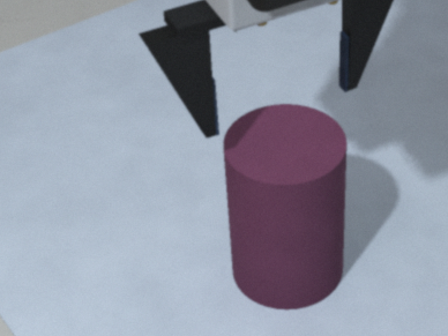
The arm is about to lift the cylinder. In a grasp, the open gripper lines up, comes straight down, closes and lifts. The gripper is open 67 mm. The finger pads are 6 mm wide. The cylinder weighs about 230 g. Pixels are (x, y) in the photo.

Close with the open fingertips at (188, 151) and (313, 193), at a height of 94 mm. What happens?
The fingers miss it, and close on air.
